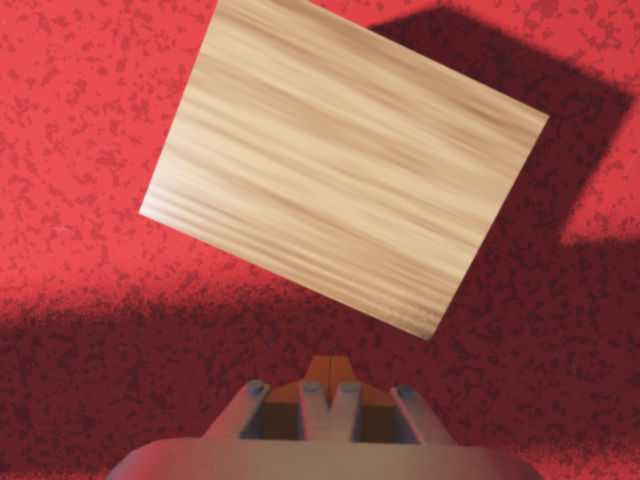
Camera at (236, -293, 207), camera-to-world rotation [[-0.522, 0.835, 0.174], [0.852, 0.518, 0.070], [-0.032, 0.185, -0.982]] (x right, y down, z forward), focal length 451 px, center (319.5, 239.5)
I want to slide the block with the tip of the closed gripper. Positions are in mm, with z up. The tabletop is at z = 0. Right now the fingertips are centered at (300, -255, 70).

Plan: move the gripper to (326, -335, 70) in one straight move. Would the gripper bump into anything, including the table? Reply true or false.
false

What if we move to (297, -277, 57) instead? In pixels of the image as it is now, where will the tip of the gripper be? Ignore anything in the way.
(282, 329)

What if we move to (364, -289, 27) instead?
(190, 411)

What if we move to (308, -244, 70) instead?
(347, 420)

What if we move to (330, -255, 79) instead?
(280, 472)

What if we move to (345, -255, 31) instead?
(276, 420)

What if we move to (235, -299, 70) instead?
(321, 142)
